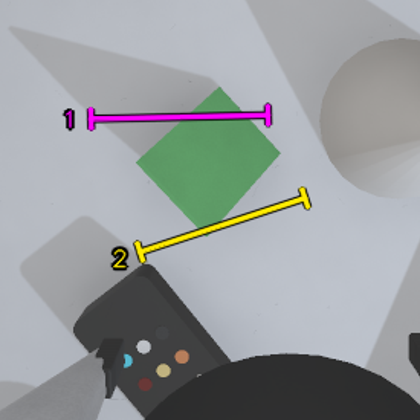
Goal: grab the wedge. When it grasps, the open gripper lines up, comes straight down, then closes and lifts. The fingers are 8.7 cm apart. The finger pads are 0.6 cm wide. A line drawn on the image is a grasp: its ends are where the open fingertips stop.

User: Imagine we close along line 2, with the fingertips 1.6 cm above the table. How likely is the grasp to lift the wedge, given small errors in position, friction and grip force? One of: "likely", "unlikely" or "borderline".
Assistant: unlikely
